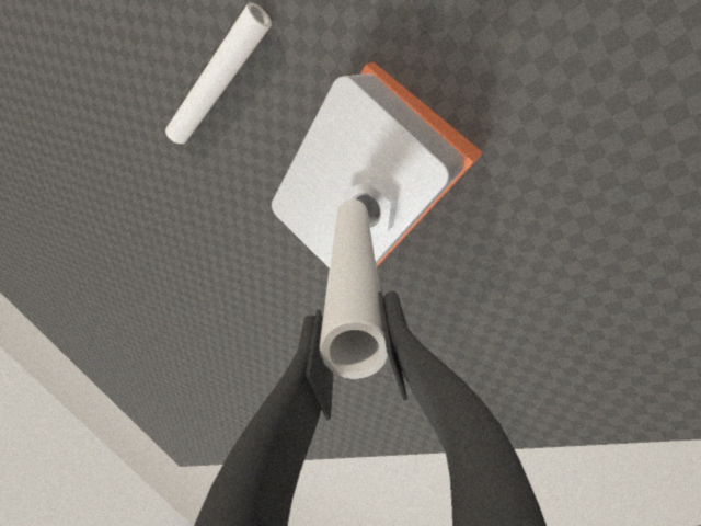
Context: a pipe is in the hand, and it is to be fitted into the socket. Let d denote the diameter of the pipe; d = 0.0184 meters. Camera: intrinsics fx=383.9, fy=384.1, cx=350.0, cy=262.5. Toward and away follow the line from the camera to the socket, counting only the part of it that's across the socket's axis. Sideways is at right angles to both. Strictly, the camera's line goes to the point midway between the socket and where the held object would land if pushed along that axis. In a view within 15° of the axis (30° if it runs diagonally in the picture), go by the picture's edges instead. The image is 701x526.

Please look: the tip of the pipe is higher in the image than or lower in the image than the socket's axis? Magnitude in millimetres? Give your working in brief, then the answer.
Tip at (352, 214), socket at (365, 210)
Gap along the axis ≈ 14.6 mm
Pushed straight in, it lands at (364, 206)
Its miss has a component of 3.6 px up in the image
Scale that way ≈ 1.62 px/mm
Offset = 3.6 / 1.62 = 2.2 mm
=> Higher, 2.2 mm

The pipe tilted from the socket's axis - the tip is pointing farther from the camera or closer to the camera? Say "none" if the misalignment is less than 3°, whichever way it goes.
Farther
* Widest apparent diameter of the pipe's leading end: 31 px
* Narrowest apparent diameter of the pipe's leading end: 30 px
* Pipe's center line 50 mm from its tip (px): (352, 242)
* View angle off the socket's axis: 35°
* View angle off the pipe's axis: 15°
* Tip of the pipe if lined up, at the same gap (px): (353, 218)
